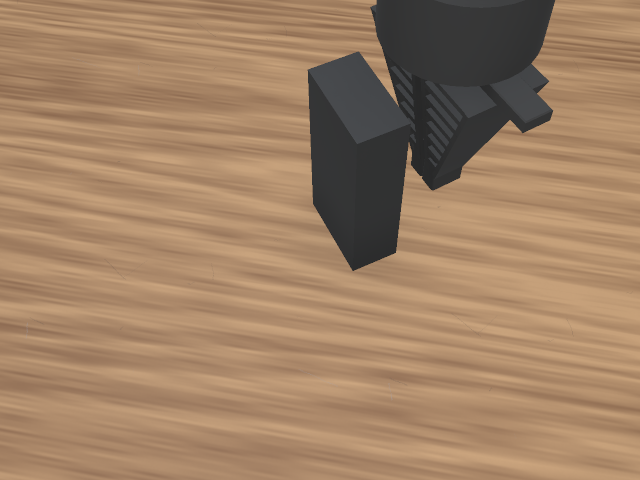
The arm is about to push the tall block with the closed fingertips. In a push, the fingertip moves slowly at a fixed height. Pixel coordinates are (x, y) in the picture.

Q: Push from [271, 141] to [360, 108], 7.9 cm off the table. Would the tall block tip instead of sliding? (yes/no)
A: yes

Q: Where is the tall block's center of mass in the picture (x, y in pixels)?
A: [355, 168]
